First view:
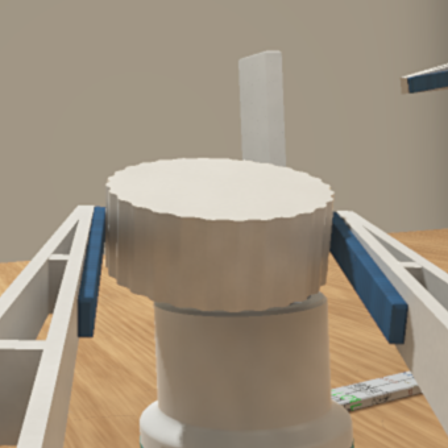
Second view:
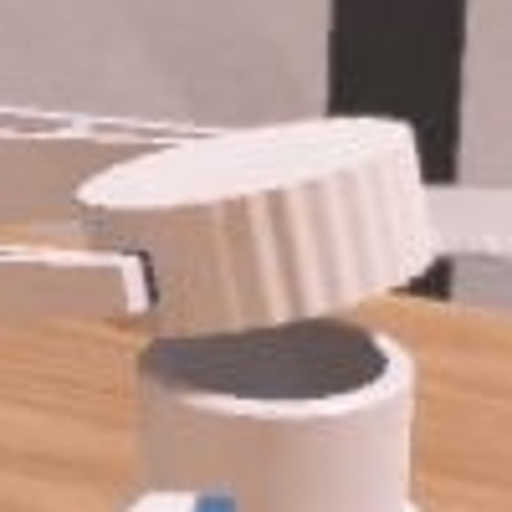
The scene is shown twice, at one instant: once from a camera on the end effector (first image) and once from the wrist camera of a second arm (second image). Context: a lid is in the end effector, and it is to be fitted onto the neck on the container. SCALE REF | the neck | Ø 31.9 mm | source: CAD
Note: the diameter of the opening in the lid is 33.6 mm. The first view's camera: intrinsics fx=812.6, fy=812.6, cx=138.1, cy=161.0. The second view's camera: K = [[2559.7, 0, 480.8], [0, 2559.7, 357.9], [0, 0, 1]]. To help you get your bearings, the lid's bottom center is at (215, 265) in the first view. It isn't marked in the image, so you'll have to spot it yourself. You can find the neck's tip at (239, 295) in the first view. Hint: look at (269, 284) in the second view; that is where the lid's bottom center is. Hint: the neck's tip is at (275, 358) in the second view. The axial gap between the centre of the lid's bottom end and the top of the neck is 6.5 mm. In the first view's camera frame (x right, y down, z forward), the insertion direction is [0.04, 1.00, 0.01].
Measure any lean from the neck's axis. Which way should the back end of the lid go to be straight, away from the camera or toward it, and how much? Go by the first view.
Away from the camera, 13 degrees.

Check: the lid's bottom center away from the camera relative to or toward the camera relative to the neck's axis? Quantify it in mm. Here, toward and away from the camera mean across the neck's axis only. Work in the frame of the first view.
Toward, 5.7 mm

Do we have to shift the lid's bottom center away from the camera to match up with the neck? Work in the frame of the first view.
Yes

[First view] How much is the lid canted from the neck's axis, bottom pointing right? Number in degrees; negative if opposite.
-5

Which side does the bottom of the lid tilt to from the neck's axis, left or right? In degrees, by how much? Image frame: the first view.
Left, 5 degrees

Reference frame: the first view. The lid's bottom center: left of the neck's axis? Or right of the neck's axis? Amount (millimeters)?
Left, 4.2 mm

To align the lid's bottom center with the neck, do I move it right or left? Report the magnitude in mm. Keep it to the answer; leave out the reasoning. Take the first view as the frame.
Right, 4.2 mm

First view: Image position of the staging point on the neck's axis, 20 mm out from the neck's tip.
(234, 188)

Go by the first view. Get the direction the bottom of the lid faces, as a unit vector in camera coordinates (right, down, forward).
[-0.02, 0.97, 0.24]

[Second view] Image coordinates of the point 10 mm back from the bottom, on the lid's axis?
(252, 202)

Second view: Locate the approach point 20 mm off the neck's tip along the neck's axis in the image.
(280, 193)

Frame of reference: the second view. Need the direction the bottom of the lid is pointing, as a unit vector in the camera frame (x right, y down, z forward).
[0.17, 0.95, 0.27]

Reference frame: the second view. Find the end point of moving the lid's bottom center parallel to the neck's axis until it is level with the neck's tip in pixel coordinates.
(267, 336)

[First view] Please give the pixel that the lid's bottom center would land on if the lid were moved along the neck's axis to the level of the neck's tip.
(216, 302)
